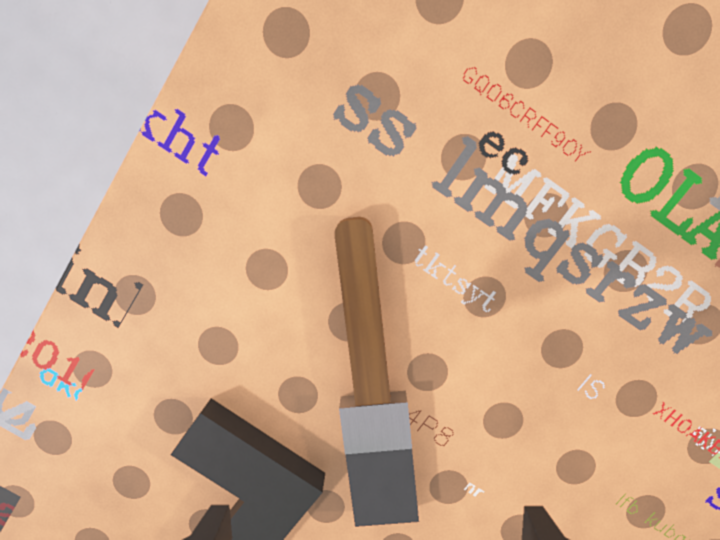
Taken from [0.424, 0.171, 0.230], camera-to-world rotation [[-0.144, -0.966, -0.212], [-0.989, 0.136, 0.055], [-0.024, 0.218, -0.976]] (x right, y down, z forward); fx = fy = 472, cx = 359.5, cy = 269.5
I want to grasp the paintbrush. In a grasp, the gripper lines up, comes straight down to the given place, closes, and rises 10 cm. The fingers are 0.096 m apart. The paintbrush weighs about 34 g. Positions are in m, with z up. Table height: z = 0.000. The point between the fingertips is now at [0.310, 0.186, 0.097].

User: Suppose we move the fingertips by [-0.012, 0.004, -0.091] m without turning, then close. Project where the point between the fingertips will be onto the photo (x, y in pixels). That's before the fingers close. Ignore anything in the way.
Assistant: [369, 413]

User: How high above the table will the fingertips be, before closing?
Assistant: 0.006 m

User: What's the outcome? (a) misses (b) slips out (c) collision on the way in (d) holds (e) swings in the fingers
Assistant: d

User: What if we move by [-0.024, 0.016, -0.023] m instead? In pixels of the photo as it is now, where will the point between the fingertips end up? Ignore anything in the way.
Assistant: [342, 536]

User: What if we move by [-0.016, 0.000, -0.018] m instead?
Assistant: [381, 523]
